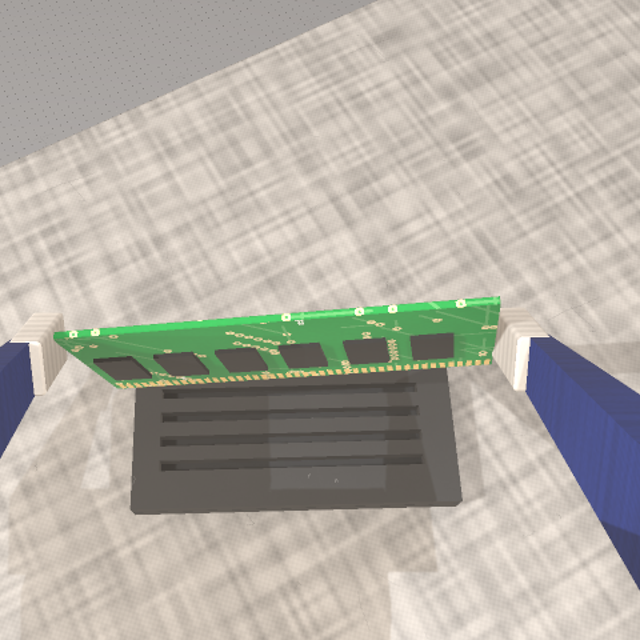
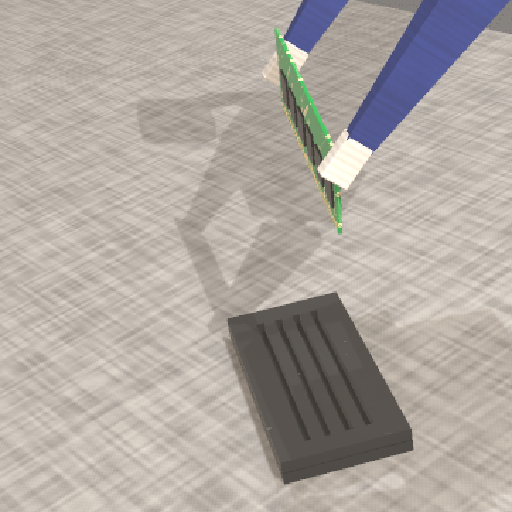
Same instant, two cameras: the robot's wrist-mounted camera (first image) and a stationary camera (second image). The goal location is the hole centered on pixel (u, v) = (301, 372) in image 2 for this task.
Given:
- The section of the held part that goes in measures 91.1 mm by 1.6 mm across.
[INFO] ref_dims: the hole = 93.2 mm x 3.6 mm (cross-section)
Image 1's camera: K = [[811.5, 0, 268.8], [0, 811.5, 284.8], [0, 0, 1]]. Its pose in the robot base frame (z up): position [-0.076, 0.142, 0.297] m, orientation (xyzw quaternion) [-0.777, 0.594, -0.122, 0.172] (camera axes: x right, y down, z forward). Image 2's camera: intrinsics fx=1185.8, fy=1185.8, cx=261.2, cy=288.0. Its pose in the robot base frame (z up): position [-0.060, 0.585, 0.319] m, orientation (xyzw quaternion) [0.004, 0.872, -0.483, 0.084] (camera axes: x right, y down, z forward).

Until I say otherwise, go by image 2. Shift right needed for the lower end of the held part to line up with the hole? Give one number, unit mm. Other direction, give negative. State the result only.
-16.9
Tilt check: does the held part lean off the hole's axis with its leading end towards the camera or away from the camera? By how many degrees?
away, 10 degrees
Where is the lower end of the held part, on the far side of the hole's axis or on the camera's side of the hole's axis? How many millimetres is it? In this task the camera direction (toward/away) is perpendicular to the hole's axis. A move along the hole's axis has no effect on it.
far side, 3.1 mm
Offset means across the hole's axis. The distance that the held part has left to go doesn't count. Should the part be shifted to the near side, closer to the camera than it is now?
Yes
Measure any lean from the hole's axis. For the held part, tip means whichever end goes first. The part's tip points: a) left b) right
a
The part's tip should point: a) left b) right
b
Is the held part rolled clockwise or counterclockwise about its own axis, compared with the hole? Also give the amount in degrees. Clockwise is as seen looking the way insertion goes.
clockwise, 1 degree
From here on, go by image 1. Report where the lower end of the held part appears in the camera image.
(296, 374)
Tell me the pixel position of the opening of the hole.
(290, 413)
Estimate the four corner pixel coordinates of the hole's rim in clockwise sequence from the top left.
(162, 412), (417, 405), (418, 415), (161, 422)
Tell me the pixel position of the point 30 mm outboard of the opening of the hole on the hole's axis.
(290, 389)
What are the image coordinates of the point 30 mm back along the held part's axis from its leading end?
(272, 332)
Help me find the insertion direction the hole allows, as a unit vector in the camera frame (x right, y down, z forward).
[0.01, 0.41, 0.91]
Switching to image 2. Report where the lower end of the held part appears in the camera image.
(310, 166)
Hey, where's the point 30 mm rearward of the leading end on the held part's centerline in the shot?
(305, 103)
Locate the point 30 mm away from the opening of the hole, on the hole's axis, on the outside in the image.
(292, 316)
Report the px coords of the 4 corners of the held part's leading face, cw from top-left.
(283, 109), (287, 109), (341, 230), (336, 231)
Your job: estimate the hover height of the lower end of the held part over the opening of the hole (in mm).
98.1 mm
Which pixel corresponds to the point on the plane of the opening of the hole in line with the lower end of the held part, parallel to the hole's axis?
(338, 363)
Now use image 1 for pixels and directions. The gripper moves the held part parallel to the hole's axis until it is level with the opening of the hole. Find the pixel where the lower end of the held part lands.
(292, 461)
